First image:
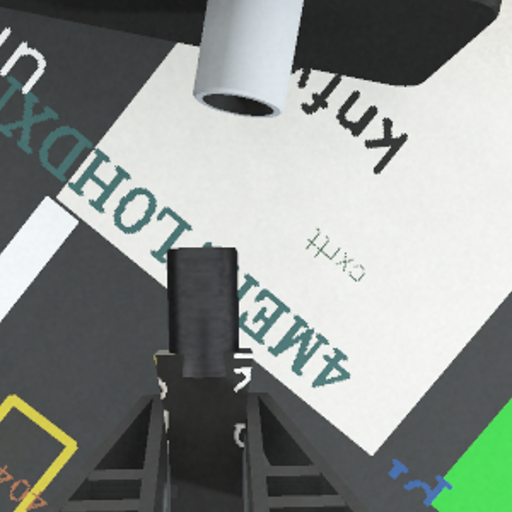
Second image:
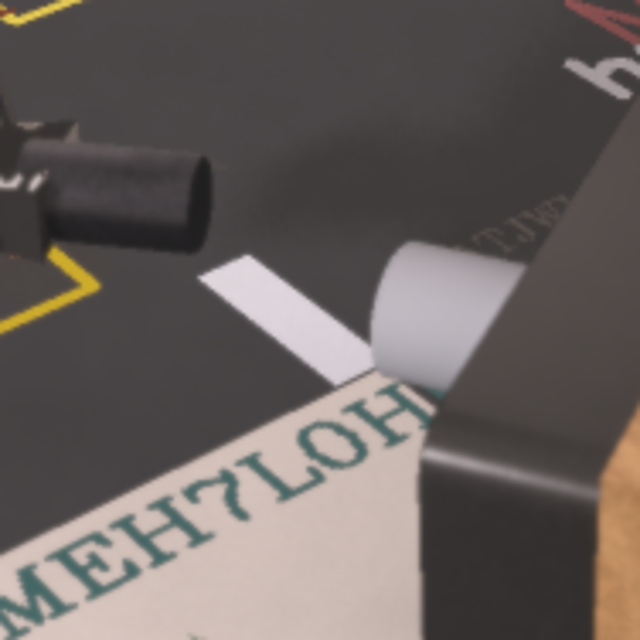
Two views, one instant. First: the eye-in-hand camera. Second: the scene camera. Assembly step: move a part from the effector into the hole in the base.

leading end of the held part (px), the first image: [201, 248]
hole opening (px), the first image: [238, 105]
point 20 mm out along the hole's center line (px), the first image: [213, 251]
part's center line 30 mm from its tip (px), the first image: [206, 469]
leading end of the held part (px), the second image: [200, 204]
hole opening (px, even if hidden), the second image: [395, 308]
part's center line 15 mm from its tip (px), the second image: [46, 190]
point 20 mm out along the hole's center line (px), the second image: [199, 264]
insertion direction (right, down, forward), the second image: [0.92, 0.22, -0.32]
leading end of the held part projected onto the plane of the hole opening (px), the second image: [401, 247]
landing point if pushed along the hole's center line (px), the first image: [228, 92]

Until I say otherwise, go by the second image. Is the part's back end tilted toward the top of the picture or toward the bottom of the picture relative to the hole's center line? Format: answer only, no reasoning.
down

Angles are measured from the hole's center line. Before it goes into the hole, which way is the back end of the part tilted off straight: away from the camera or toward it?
The back end is tilted 9° toward the camera.

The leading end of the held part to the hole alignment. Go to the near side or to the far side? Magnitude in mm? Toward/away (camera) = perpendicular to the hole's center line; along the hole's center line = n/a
far side, 2.1 mm

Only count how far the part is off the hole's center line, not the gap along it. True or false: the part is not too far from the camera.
True

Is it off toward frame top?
Yes

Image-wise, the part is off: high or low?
High
